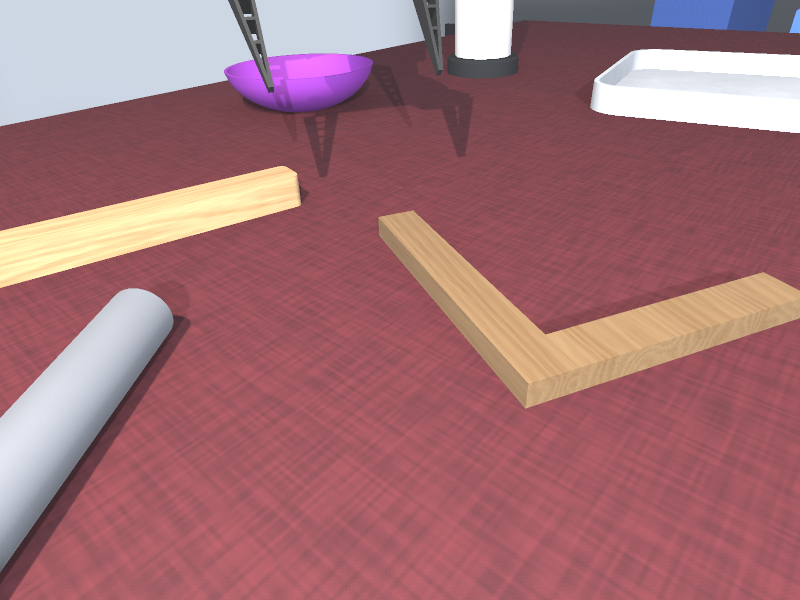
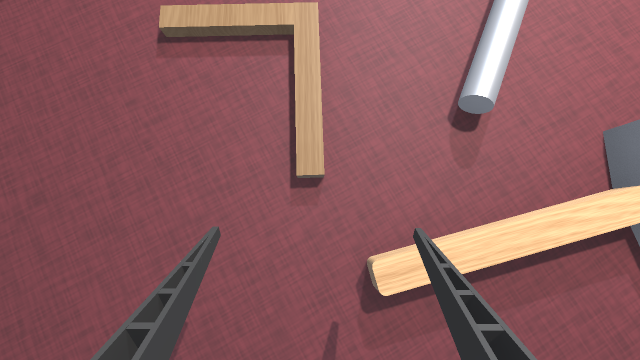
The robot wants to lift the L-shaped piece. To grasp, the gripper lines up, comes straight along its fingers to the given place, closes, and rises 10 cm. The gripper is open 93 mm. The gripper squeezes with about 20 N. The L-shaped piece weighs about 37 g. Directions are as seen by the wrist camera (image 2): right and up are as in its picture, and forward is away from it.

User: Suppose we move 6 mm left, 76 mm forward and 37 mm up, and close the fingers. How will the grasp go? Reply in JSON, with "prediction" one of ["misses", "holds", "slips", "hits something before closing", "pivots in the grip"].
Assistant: {"prediction": "holds"}

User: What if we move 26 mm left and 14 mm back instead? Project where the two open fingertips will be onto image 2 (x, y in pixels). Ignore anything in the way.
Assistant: (147, 237) and (365, 238)

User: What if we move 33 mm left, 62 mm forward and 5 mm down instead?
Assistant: (207, 220) and (336, 221)

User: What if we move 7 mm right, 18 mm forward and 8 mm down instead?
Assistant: (245, 239) and (414, 240)

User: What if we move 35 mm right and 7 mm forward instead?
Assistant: (293, 228) and (477, 229)

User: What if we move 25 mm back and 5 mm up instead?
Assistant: (194, 230) and (437, 232)

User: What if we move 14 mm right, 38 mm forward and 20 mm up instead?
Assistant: (266, 186) and (414, 188)

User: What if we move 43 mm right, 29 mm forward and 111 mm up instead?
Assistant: (311, 32) and (468, 34)

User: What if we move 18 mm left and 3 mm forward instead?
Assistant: (184, 229) and (374, 231)
